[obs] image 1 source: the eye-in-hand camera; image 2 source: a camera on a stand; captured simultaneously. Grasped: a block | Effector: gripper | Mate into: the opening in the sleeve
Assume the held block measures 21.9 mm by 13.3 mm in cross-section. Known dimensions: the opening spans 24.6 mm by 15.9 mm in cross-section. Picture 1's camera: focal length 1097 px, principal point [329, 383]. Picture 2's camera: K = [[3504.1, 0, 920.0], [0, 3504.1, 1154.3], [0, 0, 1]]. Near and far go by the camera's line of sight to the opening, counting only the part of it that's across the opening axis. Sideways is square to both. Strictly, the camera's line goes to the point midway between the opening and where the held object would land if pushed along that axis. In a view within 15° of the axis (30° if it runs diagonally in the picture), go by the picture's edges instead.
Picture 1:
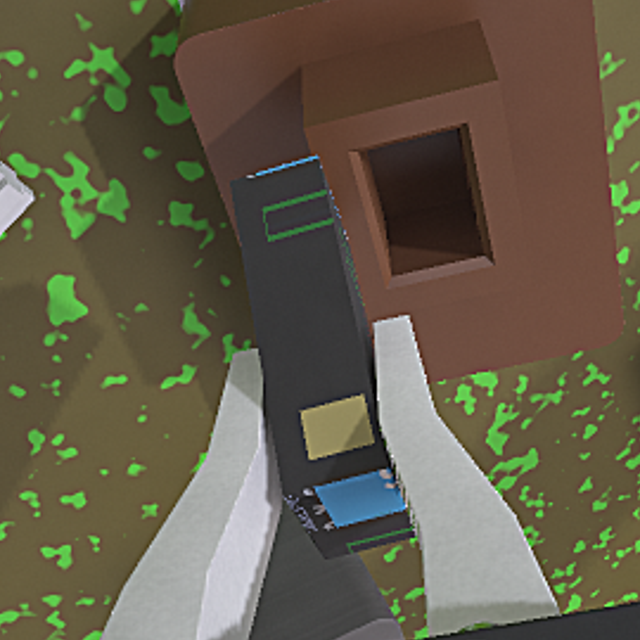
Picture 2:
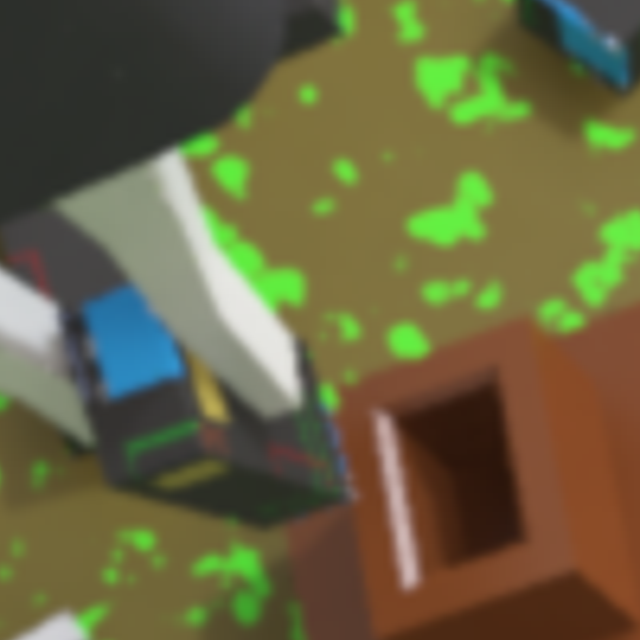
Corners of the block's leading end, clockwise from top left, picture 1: [232, 180], [315, 155], [345, 242], [271, 263]
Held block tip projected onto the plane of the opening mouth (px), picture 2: [314, 459]
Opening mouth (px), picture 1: [424, 210]
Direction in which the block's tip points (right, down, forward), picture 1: [-0.17, -0.84, 0.52]

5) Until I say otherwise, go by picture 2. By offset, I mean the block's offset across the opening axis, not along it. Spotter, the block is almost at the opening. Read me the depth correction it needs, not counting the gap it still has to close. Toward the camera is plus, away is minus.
+19.2 mm

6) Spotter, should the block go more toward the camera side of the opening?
Yes
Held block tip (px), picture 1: [292, 212]
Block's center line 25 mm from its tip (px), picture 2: [214, 412]
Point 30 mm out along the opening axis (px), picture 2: [343, 383]

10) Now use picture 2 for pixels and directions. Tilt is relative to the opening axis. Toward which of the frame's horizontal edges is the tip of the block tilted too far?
Toward the top edge

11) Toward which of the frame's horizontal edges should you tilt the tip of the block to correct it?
Toward the bottom edge
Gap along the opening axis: 7.4 mm
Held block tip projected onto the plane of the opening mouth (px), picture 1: [291, 187]
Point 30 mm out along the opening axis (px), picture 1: [445, 326]
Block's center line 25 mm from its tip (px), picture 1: [319, 347]
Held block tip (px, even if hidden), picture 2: [287, 437]
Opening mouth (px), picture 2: [451, 476]
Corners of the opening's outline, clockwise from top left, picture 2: [385, 415], [489, 376], [519, 538], [413, 576]

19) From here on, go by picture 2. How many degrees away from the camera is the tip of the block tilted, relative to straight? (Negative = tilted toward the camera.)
17°

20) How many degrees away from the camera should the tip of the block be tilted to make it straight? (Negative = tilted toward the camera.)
-17°

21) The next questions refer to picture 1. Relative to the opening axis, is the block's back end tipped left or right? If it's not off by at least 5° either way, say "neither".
Right

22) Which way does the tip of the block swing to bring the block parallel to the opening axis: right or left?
Right
